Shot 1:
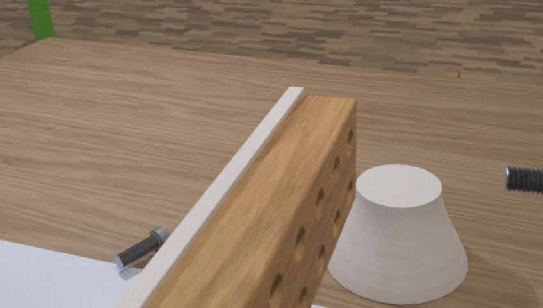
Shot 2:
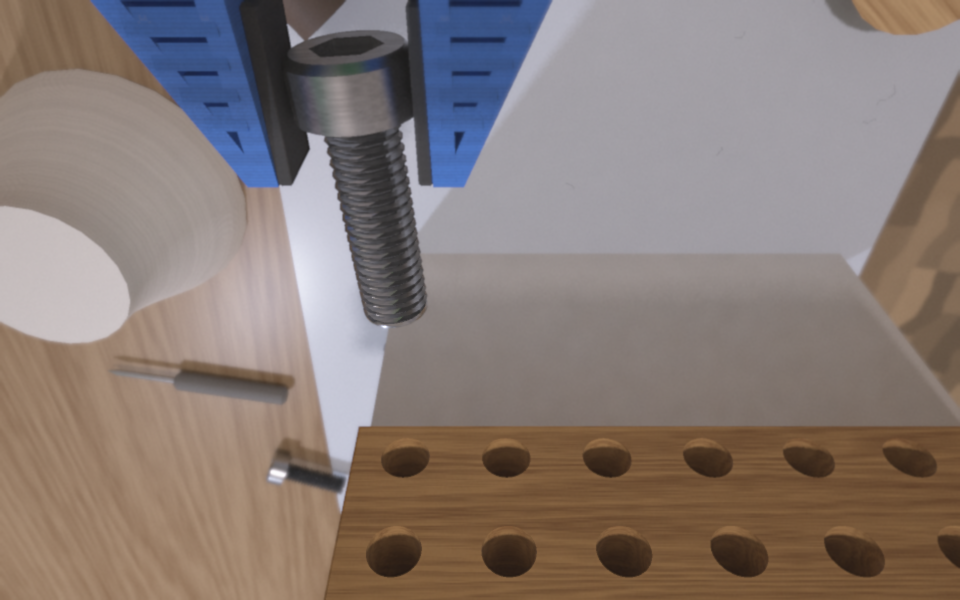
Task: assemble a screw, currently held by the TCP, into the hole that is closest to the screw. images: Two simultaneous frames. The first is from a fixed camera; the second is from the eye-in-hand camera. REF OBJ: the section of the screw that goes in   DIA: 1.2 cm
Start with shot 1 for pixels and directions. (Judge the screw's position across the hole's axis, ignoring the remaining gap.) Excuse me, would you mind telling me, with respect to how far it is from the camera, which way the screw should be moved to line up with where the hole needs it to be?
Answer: Farther from the camera
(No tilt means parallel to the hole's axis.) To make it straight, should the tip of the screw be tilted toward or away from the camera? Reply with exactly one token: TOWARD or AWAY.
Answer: AWAY
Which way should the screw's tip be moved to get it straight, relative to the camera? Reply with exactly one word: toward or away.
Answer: away
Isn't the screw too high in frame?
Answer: No
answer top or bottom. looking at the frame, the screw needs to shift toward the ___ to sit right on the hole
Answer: top
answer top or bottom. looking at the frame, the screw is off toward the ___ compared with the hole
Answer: bottom
